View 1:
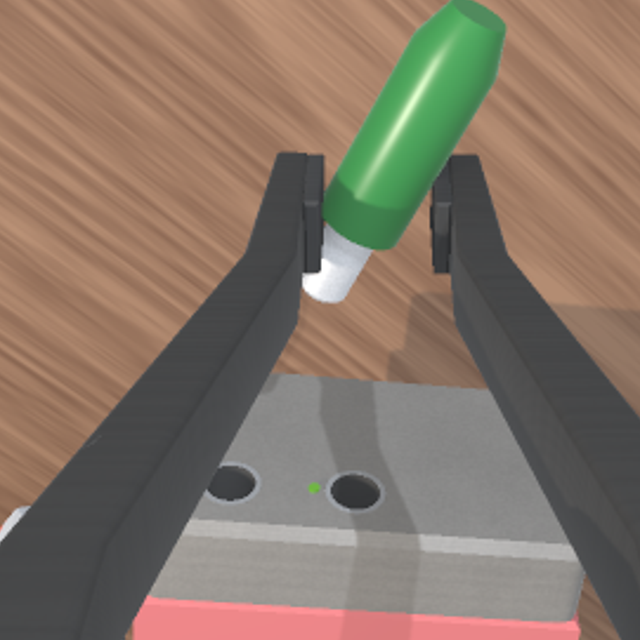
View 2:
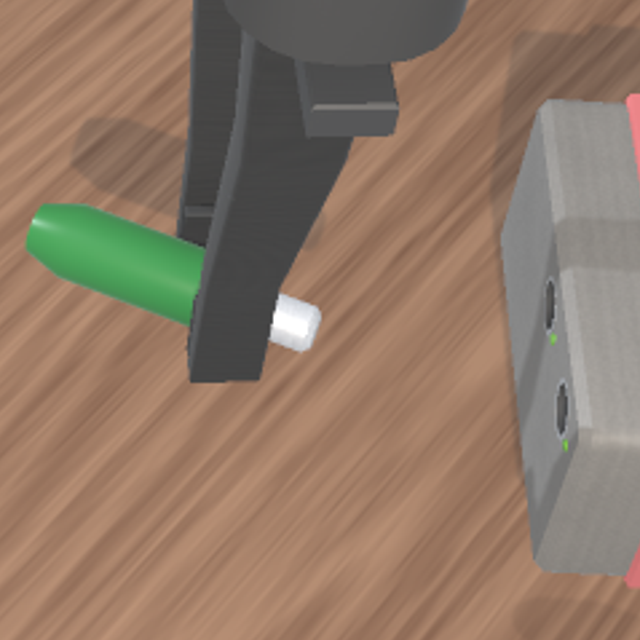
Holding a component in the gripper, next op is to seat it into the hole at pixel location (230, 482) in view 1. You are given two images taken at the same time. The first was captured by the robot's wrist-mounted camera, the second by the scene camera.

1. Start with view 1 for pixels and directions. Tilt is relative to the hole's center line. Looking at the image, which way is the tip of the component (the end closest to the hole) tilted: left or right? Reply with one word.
left

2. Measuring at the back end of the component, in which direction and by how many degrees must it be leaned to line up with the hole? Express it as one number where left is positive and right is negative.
+20°

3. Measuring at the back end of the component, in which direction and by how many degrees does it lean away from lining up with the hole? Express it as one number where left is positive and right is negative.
-20°

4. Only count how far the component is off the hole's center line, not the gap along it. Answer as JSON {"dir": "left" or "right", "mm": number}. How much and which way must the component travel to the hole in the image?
{"dir": "left", "mm": 11}

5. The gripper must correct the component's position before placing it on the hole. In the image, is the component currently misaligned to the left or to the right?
To the right

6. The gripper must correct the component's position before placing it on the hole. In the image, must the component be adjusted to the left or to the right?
To the left

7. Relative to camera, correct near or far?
Far

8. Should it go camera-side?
No.

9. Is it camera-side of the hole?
Yes.

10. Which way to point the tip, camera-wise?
Toward the camera.
